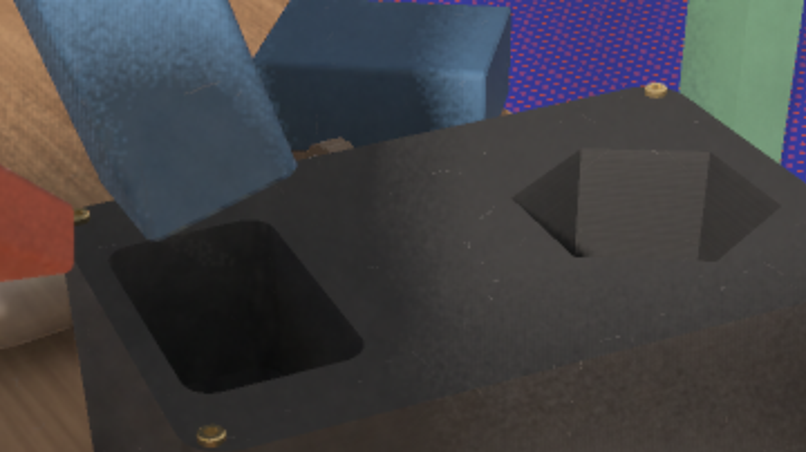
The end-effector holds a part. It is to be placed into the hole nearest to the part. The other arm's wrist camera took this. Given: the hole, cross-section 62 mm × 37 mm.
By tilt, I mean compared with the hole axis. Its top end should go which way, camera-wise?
Toward the camera.

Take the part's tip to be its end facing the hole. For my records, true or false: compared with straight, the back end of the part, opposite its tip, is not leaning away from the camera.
False

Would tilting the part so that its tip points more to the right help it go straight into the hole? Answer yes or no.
no

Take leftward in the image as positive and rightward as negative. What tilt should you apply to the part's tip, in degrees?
19°

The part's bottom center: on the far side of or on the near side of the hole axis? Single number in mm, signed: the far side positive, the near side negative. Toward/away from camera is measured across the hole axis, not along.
-1.1

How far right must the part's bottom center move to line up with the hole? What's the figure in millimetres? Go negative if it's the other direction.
+4.8

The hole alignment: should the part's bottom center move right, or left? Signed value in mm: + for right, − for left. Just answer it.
+4.8

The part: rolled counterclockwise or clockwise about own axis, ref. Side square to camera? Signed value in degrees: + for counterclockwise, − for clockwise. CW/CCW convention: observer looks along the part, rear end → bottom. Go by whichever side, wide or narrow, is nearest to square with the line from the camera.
+6

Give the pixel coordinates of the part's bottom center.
[194, 178]

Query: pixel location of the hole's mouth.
[230, 300]

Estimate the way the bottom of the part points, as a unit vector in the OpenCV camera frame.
[0.37, 0.78, 0.49]

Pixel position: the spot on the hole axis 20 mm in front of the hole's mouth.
[222, 210]

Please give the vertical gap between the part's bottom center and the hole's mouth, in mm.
27.6

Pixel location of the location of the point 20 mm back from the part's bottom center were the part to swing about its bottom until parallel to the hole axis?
[184, 78]

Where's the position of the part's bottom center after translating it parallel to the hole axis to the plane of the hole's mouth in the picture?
[207, 304]
